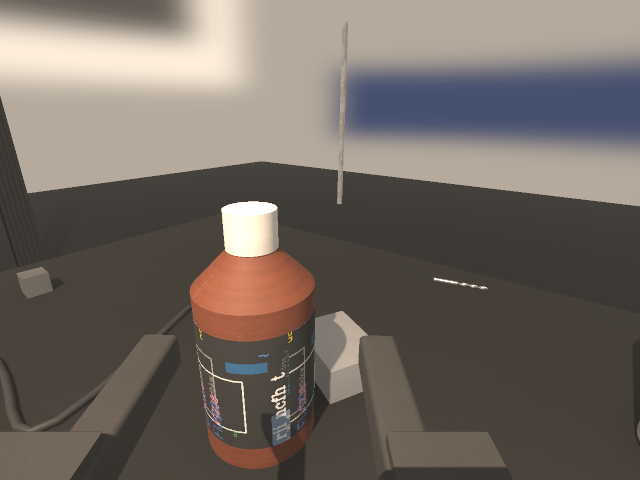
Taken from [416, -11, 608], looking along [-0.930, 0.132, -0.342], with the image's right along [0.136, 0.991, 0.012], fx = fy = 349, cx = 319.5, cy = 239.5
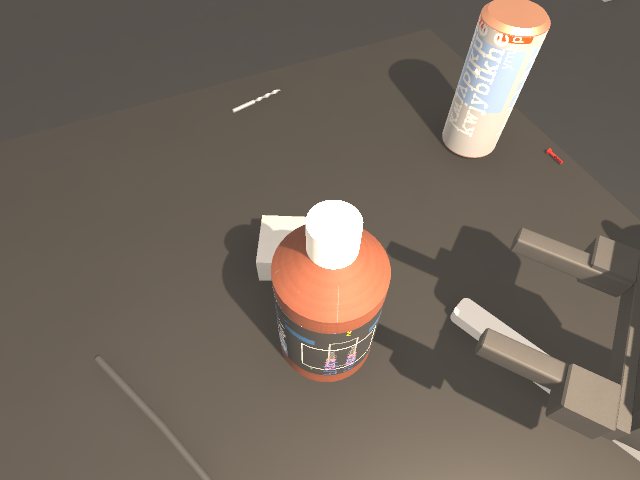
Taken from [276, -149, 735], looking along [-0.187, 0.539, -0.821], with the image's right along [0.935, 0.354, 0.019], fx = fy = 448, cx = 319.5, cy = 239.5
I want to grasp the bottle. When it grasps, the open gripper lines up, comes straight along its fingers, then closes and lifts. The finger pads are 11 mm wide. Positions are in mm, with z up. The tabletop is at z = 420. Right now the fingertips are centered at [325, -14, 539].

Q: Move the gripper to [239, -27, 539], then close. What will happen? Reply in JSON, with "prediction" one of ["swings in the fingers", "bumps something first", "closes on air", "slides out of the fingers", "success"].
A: {"prediction": "success"}

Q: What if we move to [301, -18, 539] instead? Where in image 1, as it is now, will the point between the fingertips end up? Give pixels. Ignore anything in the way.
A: [256, 309]

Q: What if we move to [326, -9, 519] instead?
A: [285, 400]

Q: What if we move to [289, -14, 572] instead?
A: [266, 214]

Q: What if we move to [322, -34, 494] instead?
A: [215, 455]

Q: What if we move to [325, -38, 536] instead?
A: [187, 363]

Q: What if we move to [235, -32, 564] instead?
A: [231, 203]

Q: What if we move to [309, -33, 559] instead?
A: [205, 270]

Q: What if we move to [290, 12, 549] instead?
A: [333, 267]
